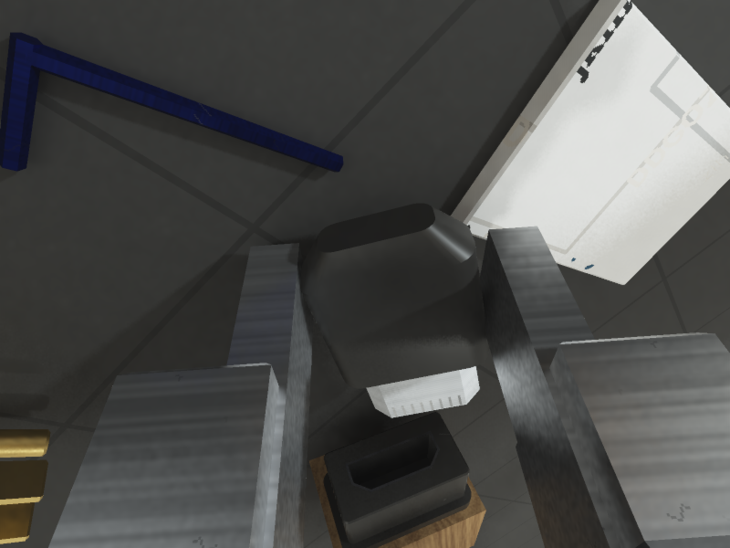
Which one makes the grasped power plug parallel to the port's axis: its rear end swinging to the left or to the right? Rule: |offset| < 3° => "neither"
right
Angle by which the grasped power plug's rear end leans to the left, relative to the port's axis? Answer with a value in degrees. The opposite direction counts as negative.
12
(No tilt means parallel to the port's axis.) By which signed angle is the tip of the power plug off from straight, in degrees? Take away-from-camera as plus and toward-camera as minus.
-3°
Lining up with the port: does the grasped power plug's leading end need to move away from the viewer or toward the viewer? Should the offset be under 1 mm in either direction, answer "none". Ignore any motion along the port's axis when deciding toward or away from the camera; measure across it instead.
toward
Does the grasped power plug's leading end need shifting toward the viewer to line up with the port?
yes
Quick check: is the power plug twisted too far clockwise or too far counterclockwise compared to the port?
clockwise
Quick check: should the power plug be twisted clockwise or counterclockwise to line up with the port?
counterclockwise
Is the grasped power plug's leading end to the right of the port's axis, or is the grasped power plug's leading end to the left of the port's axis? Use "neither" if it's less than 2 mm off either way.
right
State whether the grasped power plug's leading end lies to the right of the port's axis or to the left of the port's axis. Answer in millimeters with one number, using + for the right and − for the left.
7.2
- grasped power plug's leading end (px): [426, 396]
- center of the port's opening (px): [395, 462]
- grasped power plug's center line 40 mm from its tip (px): [384, 258]
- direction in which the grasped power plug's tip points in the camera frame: [0.26, 0.74, 0.62]
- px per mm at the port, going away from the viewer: 3.8
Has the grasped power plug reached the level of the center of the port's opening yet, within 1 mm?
no
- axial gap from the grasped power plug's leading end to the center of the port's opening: 27.9 mm
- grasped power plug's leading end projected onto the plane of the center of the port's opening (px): [422, 452]
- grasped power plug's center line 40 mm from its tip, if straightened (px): [434, 262]
